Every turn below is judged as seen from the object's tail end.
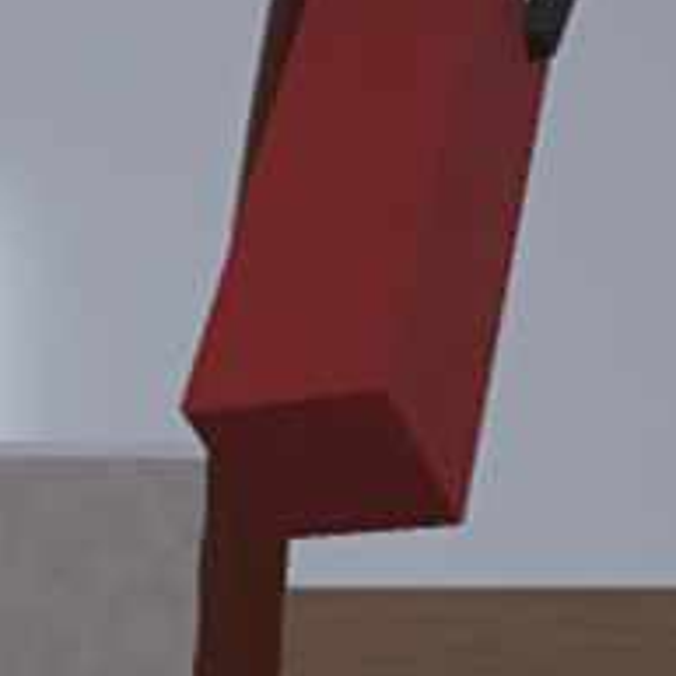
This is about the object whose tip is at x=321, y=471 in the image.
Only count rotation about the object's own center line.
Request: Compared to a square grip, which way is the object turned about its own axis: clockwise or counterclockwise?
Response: clockwise
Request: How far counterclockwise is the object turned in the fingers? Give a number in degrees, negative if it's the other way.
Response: -10
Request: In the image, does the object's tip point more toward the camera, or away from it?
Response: toward
